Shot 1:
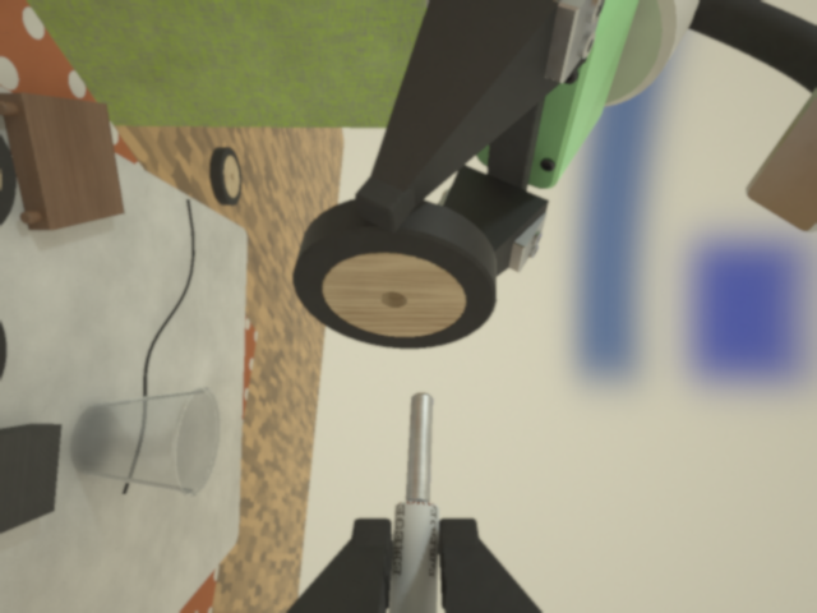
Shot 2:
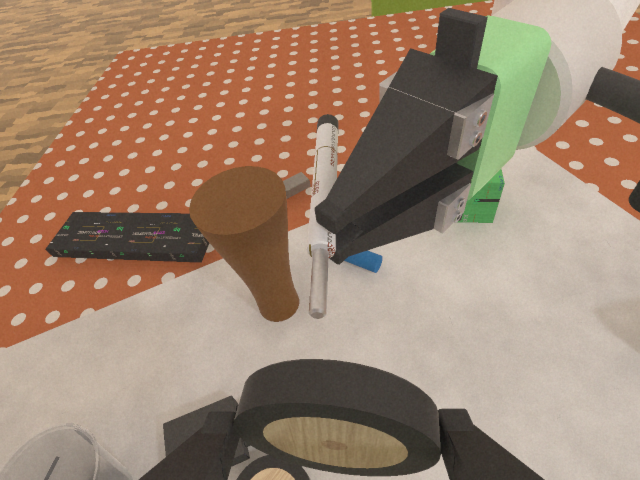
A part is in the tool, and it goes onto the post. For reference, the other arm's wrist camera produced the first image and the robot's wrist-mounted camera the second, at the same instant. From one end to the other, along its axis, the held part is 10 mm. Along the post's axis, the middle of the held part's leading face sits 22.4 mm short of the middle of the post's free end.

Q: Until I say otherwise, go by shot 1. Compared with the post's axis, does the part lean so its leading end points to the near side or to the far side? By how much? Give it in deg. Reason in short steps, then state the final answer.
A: Leading end at [393, 300]
10 mm back along its center line: [397, 268]
If it were straight, that would be at [396, 266]
The difference has a component of 2.0 px to the far side
At about 2.11 px/mm, that's 2.0 / 2.11 = 0.9 mm
Its back end leans asin(0.9 / 10) = 5° that way, so its leading end points to the near side
So: 5° to the near side
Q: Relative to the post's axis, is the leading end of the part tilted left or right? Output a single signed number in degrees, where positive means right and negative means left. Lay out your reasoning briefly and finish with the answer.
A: Leading end at [393, 300]
10 mm back along its center line: [397, 268]
If it were straight, that would be at [396, 266]
The difference has a component of 1.6 px right
At about 3.84 px/mm, that's 1.6 / 3.84 = 0.4 mm
Its back end leans asin(0.4 / 10) = 2° that way, so its leading end points left
So: -2
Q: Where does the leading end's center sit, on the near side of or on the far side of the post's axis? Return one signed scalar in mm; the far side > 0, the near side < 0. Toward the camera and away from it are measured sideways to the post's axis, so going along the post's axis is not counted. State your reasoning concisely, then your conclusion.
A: Shot 1: leading end at [393, 300], post at [422, 395]
Shot 2: leading end at [338, 404], post at [317, 315]
Let g be the gap along the axis, d the offset away from shot 1's camera, and s the offset to the right in shot 1
s ≈ -8.4 mm
In shot 1 it looks 23.0 mm out along the axis: 0.95 g - 0.32 d - 0.01 s = 23.0
In shot 2 it looks 6.9 mm across the axis (right is positive): -0.98 d - 0.19 s = 6.9
Solving: g = 22.3 mm, d = -5.4 mm
So: -5.4
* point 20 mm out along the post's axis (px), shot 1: [425, 320]
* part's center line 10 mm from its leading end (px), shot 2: [334, 444]
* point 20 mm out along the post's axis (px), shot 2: [313, 383]
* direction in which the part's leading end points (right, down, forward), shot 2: [0.14, -0.72, 0.68]
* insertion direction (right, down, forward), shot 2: [0.04, -0.74, 0.67]
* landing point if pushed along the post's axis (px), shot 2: [339, 329]
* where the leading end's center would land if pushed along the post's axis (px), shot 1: [386, 385]
